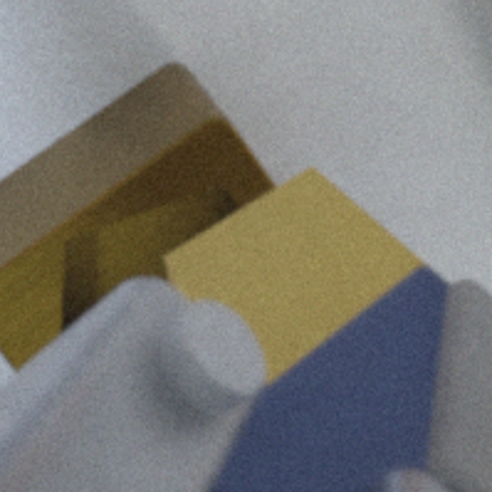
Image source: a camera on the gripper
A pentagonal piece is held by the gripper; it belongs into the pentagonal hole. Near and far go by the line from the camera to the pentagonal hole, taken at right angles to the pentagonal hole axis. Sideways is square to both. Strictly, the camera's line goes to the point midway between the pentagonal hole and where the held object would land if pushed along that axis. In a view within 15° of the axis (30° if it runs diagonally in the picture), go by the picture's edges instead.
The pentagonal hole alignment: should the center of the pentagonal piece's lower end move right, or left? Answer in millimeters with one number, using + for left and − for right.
10.3

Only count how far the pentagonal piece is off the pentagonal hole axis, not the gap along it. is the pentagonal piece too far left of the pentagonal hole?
no

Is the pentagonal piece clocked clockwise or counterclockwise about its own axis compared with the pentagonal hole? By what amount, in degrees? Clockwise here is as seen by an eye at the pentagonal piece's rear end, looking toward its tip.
Counterclockwise, 12.4°

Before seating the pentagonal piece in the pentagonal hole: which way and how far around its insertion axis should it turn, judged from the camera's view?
clockwise 12.4°

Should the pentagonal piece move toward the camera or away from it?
away
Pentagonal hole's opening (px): (175, 313)
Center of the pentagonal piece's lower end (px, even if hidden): (291, 303)
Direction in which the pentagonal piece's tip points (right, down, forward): [-0.34, -0.04, 0.94]
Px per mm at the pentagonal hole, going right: 10.0
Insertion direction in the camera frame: [-0.36, -0.11, 0.93]
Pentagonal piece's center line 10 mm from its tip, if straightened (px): (315, 339)
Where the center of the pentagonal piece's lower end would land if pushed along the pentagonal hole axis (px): (256, 250)
